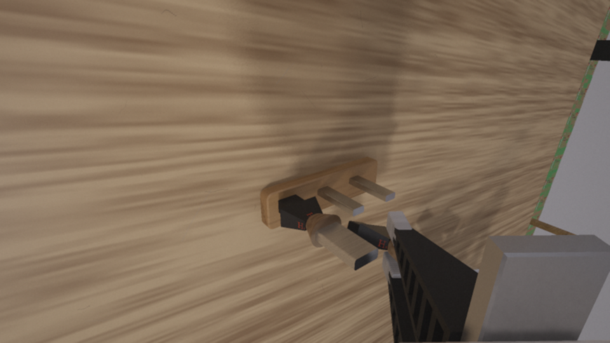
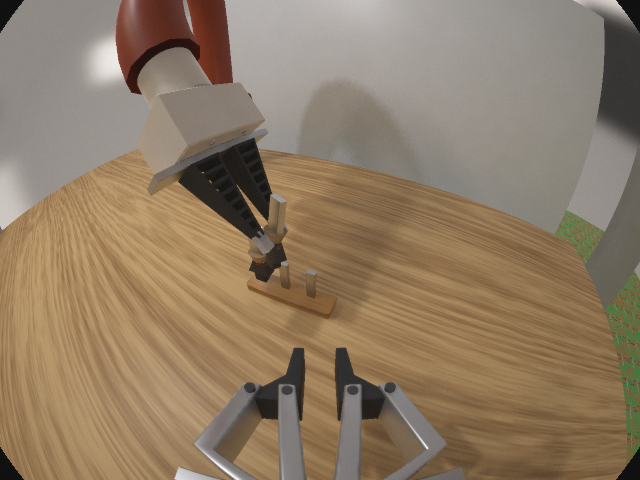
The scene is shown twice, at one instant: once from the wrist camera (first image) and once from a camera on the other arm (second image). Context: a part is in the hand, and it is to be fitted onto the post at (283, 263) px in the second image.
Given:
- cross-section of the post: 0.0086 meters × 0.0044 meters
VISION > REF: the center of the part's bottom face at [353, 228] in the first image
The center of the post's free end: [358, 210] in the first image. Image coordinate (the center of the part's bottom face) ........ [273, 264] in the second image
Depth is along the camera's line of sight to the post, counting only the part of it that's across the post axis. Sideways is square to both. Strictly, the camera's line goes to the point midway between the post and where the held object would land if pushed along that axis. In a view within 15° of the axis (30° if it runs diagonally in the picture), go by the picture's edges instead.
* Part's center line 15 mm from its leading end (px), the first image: [376, 237]
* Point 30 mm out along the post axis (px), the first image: [402, 236]
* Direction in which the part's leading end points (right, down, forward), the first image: [-0.67, -0.19, 0.72]
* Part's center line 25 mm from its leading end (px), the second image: [274, 240]
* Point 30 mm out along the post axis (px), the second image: [281, 236]
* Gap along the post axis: 3 mm
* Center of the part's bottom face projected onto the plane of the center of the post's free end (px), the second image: [273, 266]
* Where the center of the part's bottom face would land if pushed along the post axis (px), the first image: [350, 226]

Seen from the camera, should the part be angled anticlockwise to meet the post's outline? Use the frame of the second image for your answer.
Yes

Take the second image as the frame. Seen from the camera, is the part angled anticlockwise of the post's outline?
No

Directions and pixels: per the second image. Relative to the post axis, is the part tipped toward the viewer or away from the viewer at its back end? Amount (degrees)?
Away, 2 deg

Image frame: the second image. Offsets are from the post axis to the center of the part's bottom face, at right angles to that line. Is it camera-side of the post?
Yes.

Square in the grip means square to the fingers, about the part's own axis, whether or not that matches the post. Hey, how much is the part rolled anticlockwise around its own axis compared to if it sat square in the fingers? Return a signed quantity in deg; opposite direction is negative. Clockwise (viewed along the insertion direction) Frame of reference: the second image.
-27
